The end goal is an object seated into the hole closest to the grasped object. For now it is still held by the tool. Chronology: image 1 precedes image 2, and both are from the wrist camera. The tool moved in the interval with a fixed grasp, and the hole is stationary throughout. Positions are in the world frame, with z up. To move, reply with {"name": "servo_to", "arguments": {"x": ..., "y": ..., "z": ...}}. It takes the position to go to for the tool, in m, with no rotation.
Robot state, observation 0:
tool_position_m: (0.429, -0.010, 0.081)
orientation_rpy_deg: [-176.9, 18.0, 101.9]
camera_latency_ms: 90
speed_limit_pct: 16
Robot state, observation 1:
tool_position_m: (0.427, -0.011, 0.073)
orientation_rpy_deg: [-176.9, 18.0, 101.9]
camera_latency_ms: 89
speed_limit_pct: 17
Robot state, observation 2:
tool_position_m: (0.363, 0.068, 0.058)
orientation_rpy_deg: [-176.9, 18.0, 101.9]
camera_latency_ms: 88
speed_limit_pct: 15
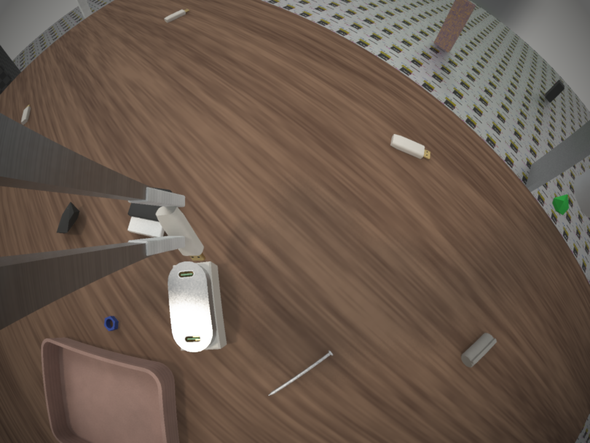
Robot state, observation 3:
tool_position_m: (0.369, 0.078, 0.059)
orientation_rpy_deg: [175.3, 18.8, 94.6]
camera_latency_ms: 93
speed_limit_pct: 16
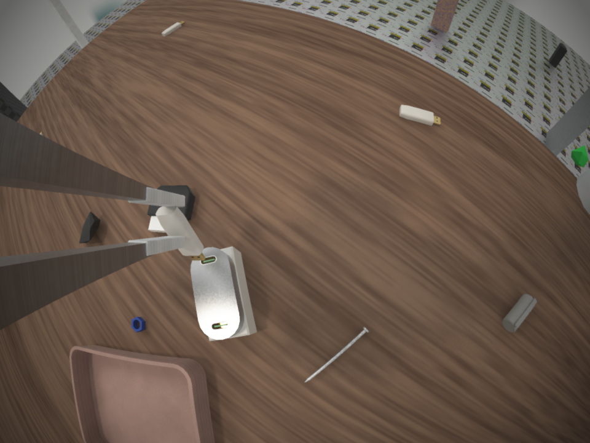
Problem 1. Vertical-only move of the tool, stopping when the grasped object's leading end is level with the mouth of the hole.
{"name": "servo_to", "arguments": {"x": 0.369, "y": 0.078, "z": 0.053}}
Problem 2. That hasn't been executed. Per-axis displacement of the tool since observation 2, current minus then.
(0.006, 0.010, 0.001)
